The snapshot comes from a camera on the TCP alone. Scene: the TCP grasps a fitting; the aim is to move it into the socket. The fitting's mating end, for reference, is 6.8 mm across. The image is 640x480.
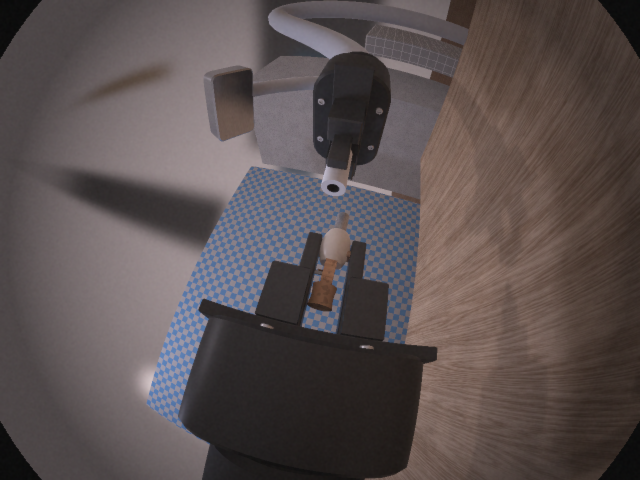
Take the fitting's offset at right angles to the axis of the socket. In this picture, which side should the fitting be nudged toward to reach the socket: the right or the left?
It should be nudged toward the left.

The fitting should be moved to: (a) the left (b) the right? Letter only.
a

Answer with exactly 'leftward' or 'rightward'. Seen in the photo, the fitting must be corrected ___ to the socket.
leftward

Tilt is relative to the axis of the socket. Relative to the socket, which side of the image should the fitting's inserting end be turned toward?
Left

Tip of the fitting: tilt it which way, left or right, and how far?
3° to the left

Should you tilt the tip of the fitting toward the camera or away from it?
toward

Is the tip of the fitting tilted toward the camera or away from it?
away

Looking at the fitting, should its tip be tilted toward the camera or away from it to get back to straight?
toward

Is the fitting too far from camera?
Yes

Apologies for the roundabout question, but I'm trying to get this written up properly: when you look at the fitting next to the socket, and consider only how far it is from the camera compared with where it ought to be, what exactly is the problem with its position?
It's too far from the camera
